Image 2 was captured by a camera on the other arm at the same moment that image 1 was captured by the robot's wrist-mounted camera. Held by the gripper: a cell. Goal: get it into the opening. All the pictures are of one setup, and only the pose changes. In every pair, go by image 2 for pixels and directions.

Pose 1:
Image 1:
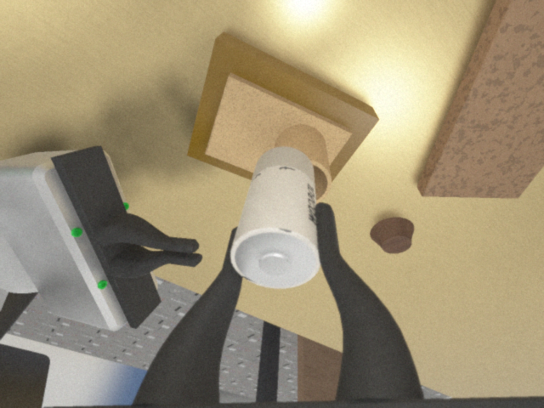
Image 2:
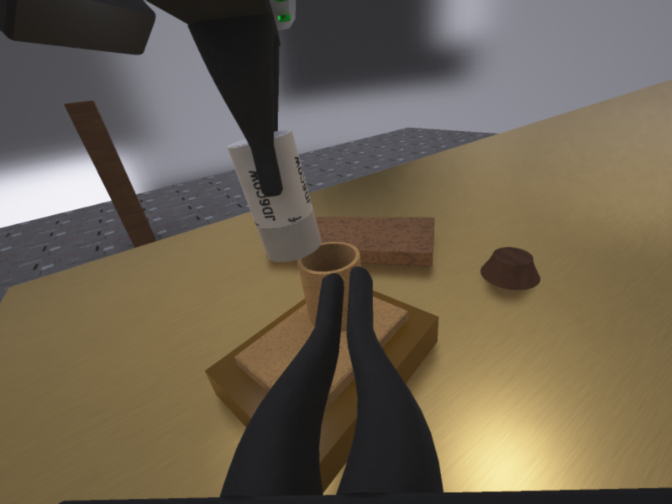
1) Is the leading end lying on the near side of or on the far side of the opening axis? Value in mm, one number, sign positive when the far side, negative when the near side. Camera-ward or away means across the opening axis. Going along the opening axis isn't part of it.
-1.3
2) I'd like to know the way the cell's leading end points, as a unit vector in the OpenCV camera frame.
[0.21, 0.86, 0.46]
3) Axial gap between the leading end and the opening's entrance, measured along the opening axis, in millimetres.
8.6 mm

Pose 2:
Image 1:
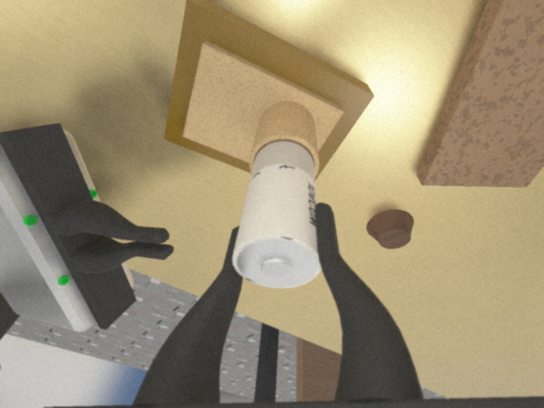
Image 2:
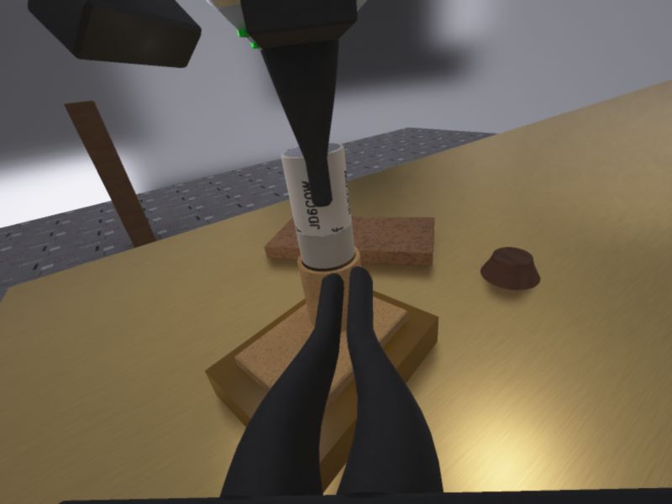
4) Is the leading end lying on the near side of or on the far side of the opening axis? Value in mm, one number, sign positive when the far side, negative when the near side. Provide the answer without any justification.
0.0
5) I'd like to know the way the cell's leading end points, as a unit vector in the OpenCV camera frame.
[0.11, 0.87, 0.48]
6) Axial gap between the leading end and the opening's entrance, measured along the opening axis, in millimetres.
1.1 mm

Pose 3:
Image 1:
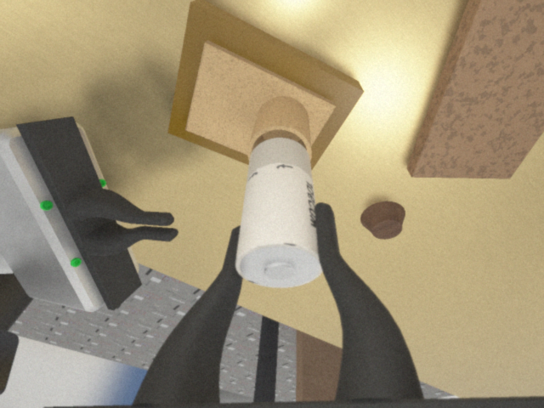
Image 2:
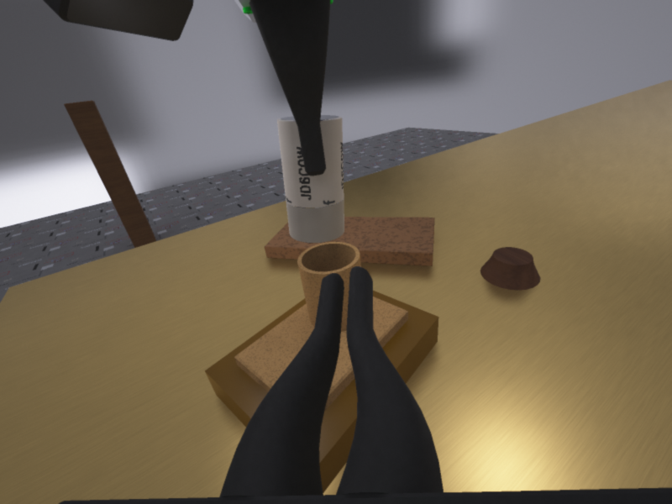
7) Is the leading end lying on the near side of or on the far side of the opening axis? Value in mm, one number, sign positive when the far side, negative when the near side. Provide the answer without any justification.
2.5
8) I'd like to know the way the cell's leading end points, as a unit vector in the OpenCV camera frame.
[0.03, 0.89, 0.46]
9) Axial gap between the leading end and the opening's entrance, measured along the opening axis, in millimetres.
13.0 mm

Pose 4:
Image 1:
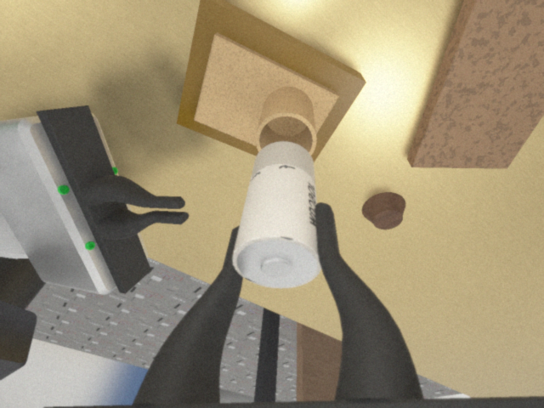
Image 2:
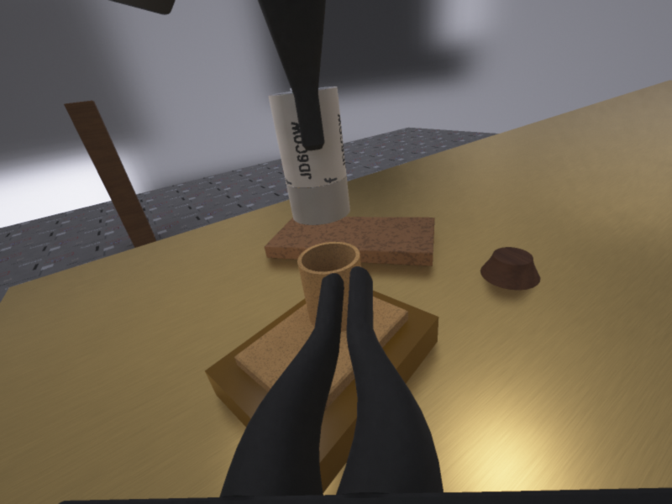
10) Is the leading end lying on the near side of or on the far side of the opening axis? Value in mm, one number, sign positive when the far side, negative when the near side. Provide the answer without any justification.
0.1
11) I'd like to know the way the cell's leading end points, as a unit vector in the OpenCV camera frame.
[0.11, 0.87, 0.48]
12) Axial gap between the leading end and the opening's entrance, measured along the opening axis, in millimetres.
22.7 mm

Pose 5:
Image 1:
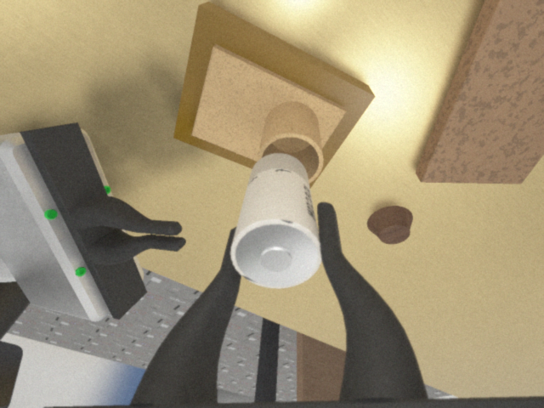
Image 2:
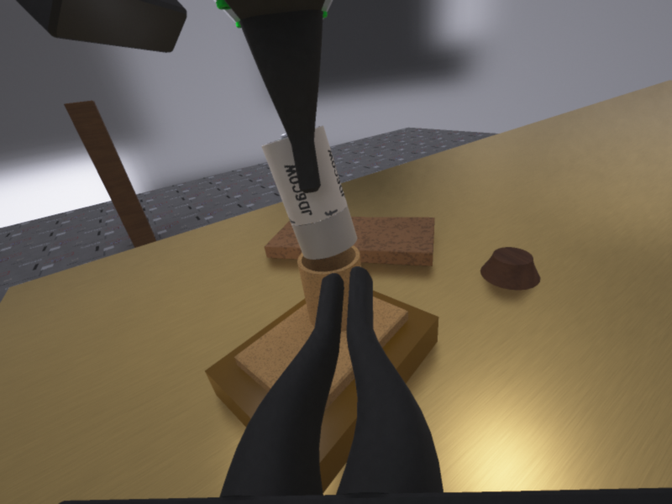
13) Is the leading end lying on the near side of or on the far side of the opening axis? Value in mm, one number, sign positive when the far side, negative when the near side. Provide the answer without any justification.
-5.8
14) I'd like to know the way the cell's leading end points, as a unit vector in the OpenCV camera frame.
[0.29, 0.88, 0.38]
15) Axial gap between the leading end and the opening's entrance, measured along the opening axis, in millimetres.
8.7 mm

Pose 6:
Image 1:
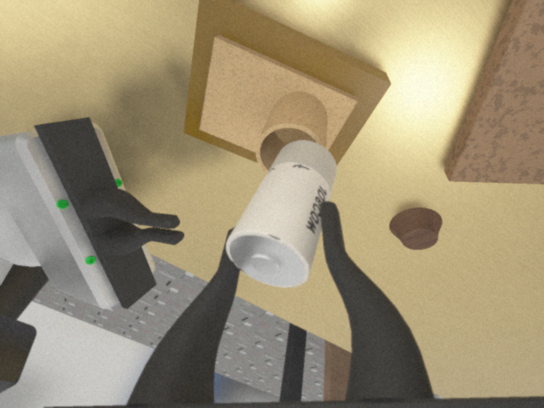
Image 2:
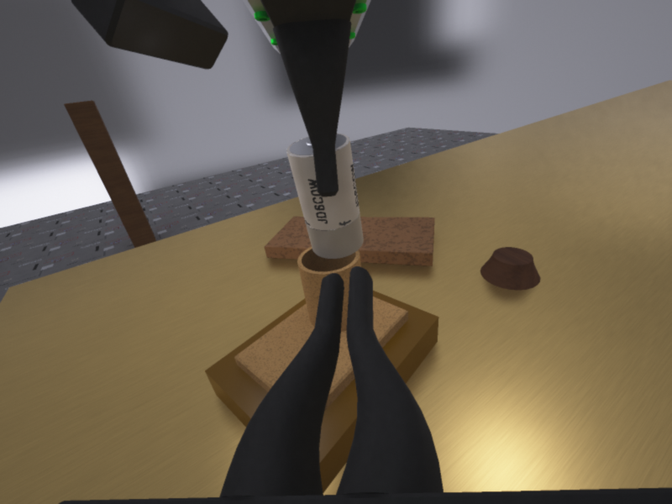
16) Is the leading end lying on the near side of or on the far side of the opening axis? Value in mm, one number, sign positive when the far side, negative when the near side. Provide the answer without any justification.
5.8
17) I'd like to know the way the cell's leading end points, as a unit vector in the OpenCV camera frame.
[0.16, 0.79, 0.60]
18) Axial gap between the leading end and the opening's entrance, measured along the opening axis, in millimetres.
3.8 mm
